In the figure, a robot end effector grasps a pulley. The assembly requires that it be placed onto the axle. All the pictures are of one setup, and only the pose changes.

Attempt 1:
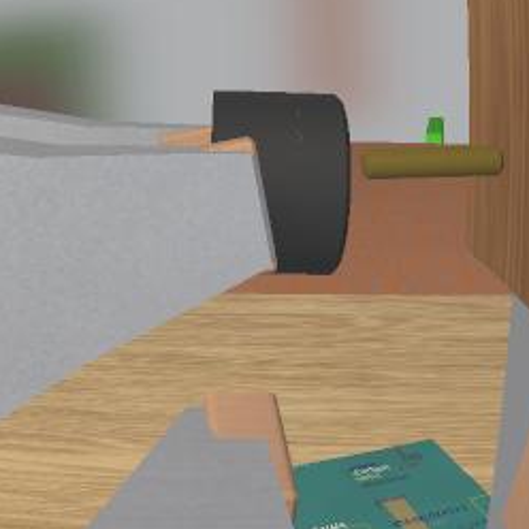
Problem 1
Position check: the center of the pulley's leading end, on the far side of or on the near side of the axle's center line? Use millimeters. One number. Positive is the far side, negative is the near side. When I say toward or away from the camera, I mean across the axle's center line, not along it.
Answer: -21.4
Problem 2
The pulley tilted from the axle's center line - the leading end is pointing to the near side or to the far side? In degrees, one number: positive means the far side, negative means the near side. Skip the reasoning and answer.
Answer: 1
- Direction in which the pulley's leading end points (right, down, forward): [1.00, 0.02, -0.06]

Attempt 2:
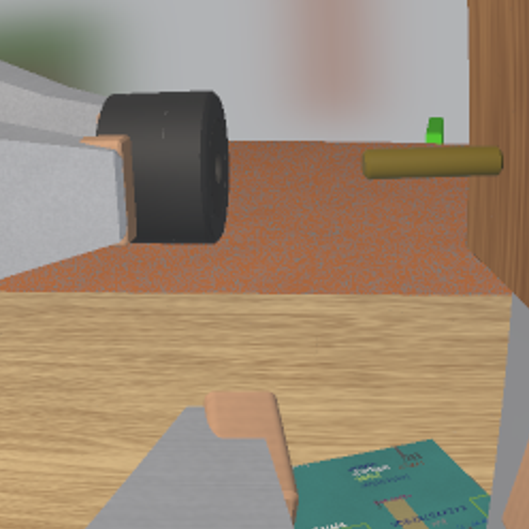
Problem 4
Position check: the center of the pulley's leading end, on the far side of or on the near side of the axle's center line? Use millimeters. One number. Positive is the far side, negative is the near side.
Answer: 2.9
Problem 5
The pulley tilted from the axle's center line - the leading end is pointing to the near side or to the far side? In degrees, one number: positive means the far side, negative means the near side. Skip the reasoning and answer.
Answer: -10
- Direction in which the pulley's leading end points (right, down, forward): [0.97, 0.02, -0.25]
